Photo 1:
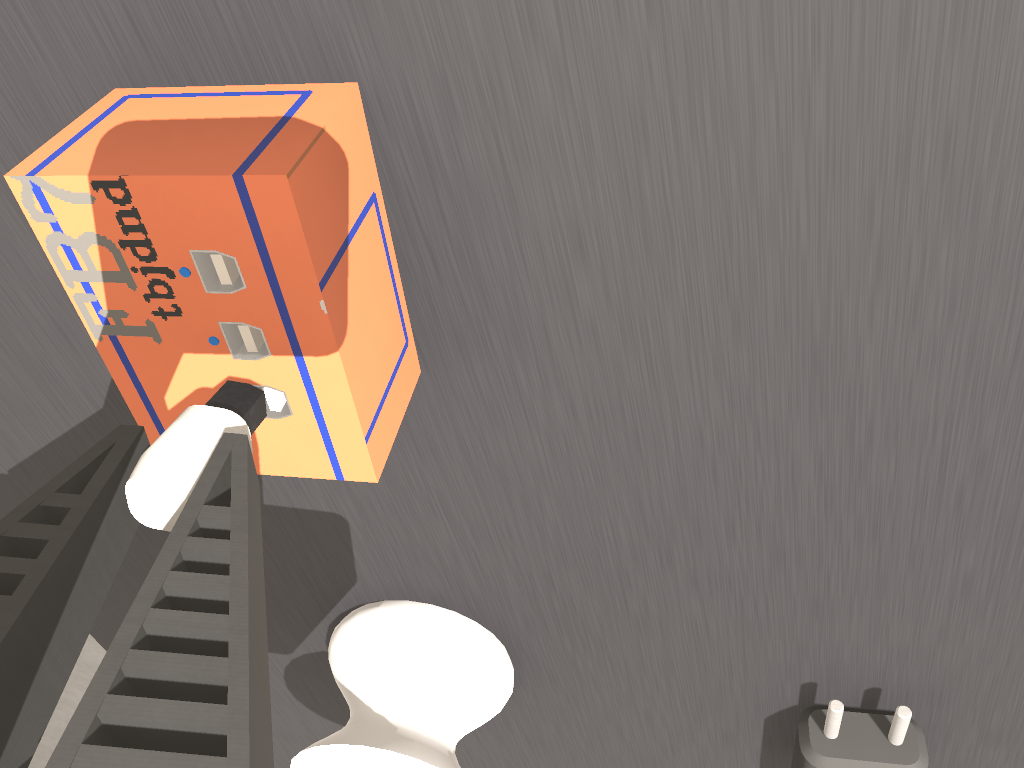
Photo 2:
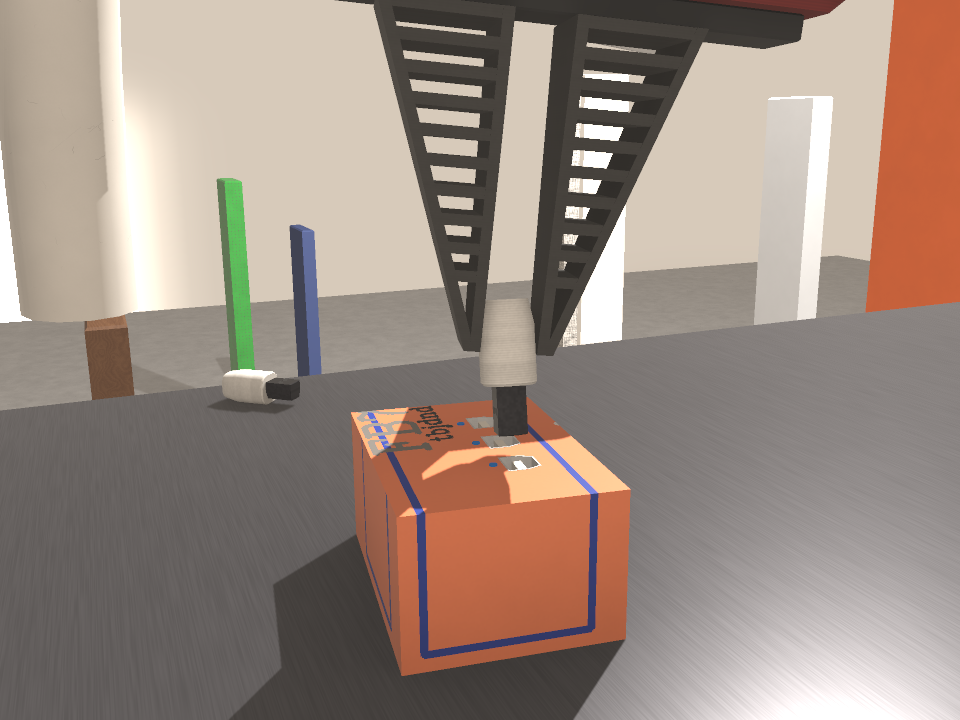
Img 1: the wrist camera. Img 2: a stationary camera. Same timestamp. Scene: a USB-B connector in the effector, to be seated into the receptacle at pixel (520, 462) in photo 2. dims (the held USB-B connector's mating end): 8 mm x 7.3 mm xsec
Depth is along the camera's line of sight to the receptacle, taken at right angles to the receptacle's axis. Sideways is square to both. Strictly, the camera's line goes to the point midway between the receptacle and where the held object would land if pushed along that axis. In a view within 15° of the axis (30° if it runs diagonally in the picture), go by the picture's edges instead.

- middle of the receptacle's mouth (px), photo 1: (269, 402)
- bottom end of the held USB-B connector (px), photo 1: (248, 400)
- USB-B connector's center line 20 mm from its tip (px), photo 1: (196, 460)
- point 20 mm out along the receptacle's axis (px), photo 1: (228, 475)
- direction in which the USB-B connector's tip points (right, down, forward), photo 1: [0.18, -0.50, 0.84]
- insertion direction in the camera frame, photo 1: [0.17, -0.66, 0.73]
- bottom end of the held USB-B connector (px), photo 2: (511, 433)
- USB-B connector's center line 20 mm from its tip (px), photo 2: (507, 350)
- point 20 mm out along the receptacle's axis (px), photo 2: (520, 381)
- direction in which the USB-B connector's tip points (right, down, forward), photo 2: [0.05, 1.00, 0.05]
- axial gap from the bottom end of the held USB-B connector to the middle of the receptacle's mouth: 5.4 mm
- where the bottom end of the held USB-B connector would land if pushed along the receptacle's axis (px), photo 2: (511, 454)
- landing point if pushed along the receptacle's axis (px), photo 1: (259, 381)
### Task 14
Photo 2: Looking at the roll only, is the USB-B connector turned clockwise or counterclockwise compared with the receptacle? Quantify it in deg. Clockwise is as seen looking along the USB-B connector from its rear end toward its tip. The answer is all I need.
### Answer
8° clockwise
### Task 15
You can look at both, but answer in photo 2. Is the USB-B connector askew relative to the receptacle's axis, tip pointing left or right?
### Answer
right
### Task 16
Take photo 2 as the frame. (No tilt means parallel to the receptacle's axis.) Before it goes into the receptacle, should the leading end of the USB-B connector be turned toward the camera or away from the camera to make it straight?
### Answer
away
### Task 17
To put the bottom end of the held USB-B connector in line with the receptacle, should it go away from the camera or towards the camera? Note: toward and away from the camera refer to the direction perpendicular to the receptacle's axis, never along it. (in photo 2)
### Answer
towards
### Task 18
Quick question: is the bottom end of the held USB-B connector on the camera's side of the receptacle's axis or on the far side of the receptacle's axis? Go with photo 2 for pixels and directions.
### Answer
far side
